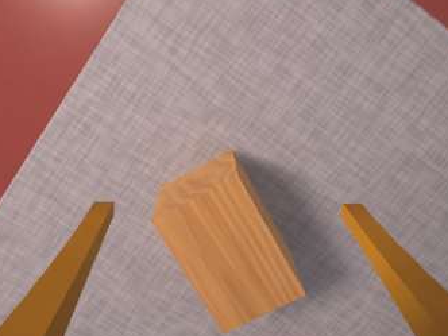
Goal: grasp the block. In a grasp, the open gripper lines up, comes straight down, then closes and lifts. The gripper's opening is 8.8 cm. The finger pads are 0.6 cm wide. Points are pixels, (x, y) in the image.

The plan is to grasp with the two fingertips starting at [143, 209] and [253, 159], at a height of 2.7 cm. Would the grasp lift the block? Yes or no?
Yes
